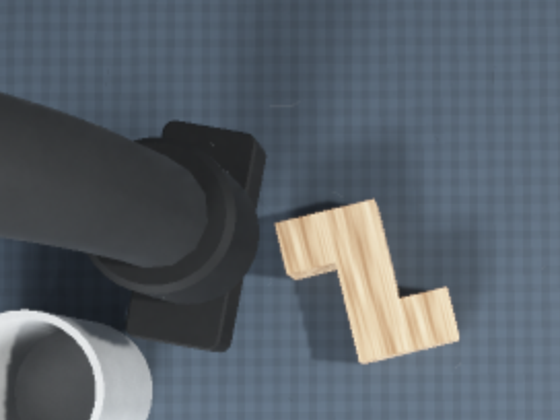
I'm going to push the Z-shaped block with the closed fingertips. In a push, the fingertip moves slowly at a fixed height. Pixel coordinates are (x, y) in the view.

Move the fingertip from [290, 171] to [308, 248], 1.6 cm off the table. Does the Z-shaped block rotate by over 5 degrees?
Yes
